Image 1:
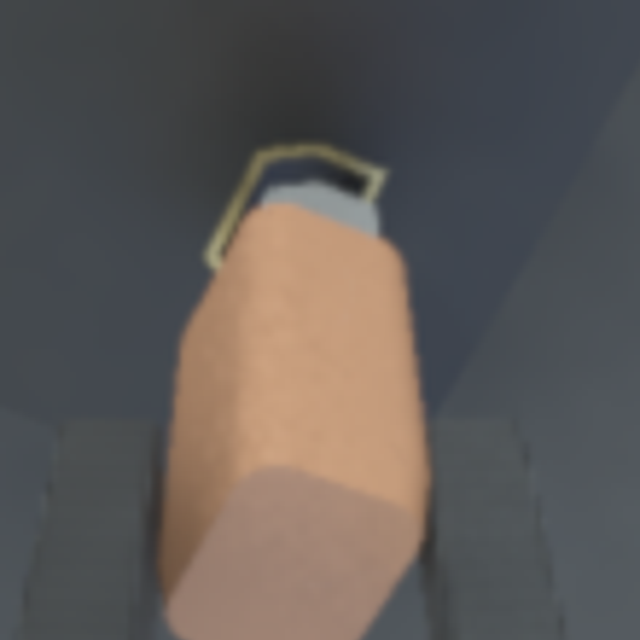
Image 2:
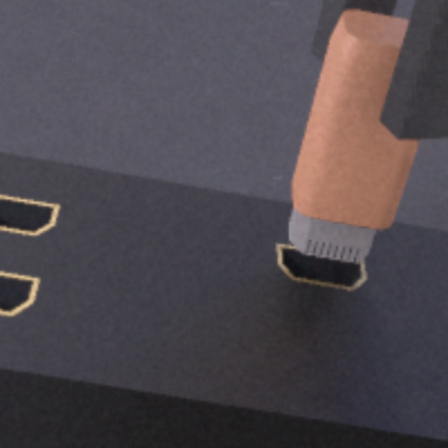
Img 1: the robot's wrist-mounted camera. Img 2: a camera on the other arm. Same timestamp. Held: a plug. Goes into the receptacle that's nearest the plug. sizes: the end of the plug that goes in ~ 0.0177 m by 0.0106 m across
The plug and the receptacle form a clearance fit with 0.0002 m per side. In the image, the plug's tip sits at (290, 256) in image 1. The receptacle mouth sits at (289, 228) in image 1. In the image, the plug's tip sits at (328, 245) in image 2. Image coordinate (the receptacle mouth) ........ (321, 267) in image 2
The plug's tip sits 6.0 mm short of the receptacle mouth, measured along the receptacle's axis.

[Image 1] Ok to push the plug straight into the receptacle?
Yes. It's lined up and straight, so slide it straight in.
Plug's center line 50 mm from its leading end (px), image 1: (291, 563)
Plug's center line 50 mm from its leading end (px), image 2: (390, 38)
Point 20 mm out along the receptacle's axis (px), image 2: (344, 192)
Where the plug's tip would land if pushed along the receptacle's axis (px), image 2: (322, 267)
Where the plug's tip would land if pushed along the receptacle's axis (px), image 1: (290, 229)
